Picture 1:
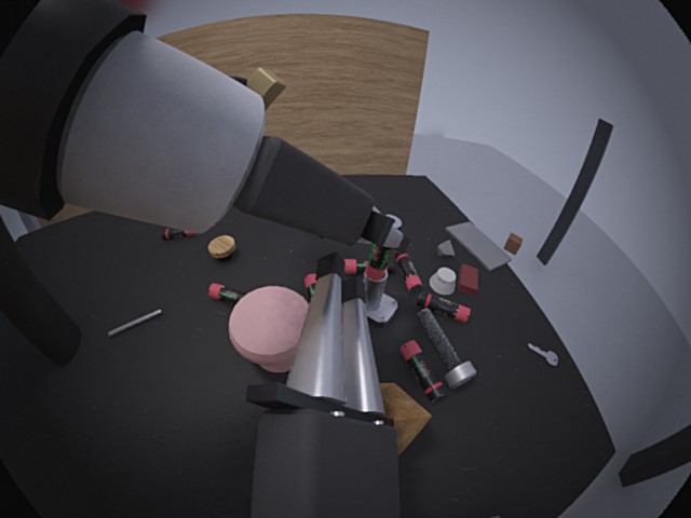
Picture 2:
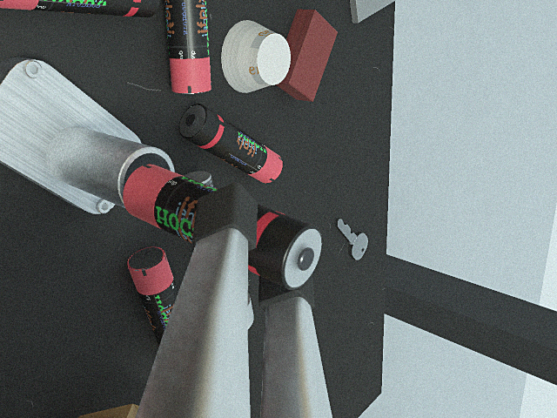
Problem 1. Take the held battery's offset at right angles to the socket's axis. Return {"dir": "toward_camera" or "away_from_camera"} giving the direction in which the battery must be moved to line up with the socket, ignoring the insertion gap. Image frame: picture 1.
{"dir": "away_from_camera"}
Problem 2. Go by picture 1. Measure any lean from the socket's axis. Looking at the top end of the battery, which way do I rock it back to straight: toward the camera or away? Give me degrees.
Away from the camera, 3.0°
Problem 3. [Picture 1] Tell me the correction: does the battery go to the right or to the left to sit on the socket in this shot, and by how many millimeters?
To the right, 2 millimeters
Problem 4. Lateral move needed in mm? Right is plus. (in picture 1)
2 mm
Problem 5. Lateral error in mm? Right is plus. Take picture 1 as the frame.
-2 mm
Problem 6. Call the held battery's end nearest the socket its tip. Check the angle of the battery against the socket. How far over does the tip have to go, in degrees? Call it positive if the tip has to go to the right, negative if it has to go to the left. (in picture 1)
+5.1°
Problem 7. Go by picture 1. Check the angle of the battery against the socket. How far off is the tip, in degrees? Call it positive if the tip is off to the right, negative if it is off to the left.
-5.1°
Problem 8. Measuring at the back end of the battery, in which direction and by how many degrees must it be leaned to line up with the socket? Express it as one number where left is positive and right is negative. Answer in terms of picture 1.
+5.1°
